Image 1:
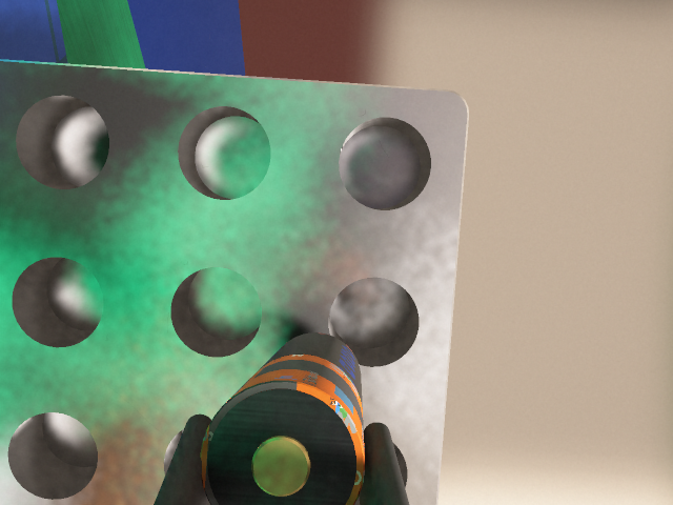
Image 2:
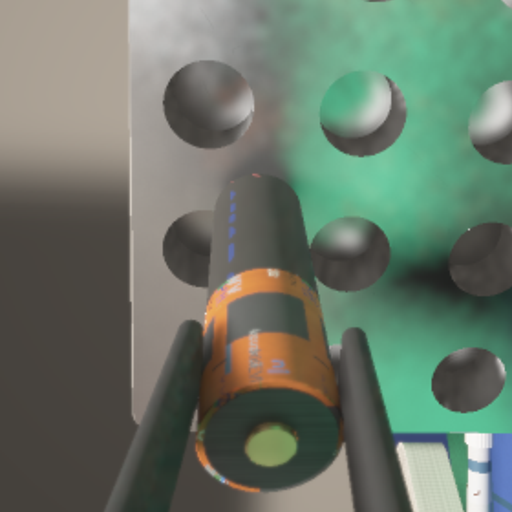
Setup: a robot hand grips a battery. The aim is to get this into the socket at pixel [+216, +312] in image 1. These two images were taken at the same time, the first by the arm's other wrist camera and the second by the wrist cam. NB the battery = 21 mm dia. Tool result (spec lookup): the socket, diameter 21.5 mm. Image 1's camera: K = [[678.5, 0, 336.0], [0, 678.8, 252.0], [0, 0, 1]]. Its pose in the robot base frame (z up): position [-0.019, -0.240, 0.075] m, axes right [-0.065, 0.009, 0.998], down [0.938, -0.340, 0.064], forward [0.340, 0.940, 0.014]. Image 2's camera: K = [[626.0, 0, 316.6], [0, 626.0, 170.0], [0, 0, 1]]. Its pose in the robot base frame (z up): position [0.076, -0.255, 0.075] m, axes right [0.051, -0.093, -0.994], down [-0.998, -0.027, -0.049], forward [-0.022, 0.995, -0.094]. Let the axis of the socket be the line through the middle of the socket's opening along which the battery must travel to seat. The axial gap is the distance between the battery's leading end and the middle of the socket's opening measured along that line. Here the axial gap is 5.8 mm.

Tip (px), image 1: (315,378)
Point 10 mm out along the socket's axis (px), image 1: (208,320)
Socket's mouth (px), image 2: (349,254)
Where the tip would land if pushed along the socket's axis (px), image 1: (315,371)
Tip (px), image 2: (258,212)
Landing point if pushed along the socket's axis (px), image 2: (258,204)
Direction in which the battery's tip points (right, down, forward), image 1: [0.03, 0.03, 1.00]
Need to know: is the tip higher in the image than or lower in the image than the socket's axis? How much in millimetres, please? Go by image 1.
14.3 mm lower
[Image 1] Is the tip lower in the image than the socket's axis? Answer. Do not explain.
Yes
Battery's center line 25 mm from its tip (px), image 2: (261,268)
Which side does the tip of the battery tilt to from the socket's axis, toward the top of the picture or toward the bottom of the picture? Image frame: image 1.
Down
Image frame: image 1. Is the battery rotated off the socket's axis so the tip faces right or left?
Right
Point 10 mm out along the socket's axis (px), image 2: (354,271)
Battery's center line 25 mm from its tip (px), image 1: (307,398)
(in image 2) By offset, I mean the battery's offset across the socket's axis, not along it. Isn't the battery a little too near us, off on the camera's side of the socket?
Yes
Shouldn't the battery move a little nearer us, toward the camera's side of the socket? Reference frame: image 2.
No
